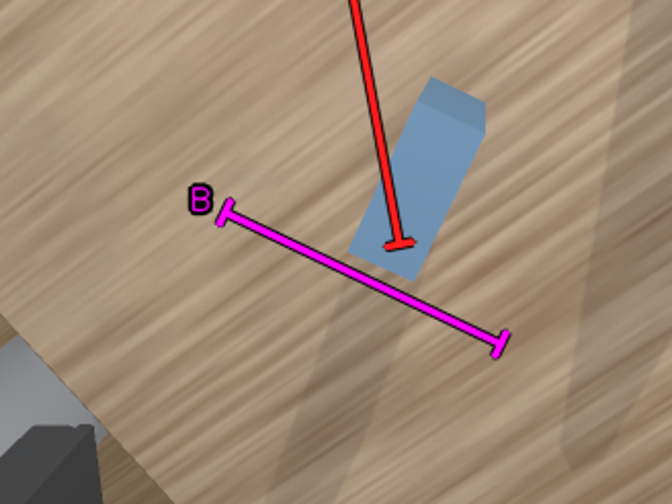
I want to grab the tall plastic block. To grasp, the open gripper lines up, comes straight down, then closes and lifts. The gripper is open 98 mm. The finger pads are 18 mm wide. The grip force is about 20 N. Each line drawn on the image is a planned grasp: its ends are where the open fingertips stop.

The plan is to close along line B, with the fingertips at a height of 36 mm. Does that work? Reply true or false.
false
